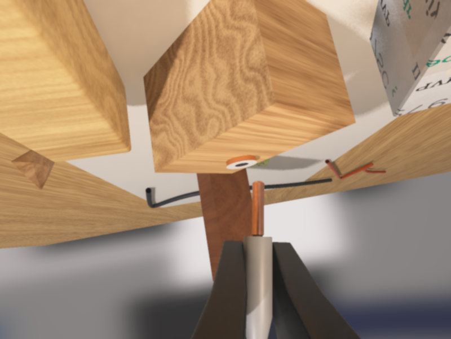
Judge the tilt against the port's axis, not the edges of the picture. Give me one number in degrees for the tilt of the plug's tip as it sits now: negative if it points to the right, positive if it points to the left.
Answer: -11°
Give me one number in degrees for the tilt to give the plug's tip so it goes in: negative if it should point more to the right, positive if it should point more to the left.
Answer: +11°
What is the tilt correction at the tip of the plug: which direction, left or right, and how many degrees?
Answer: Left, 11°
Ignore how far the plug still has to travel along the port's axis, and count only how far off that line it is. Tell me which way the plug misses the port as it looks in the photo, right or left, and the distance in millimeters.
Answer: Right, 4 millimeters
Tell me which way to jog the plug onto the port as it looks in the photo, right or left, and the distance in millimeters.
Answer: Left, 4 millimeters
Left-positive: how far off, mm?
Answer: -4 mm
